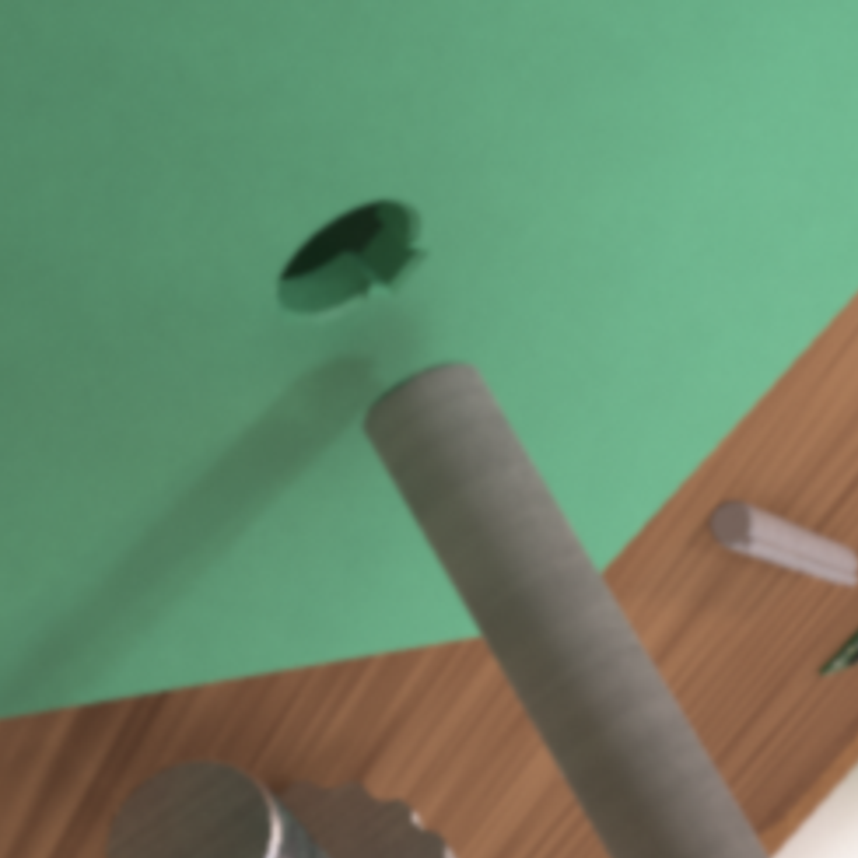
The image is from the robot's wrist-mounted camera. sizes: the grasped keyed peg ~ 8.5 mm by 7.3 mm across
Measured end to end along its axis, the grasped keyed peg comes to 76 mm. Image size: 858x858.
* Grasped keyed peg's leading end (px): x=416, y=392
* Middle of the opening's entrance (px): x=349, y=263
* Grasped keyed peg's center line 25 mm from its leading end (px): x=637, y=768
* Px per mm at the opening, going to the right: 19.1
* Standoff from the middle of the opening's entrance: 4.0 mm
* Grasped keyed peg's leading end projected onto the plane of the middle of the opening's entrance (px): x=375, y=344
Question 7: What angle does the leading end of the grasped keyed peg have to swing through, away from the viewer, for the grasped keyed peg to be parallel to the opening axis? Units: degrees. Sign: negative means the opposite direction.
6
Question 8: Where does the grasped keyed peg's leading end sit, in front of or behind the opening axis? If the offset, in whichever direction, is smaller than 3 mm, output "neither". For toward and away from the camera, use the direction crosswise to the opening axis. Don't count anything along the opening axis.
Behind
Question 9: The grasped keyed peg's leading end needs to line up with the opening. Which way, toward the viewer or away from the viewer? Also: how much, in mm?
Toward, 9.2 mm
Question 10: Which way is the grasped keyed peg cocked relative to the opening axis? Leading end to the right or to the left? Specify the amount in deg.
Right, 10°
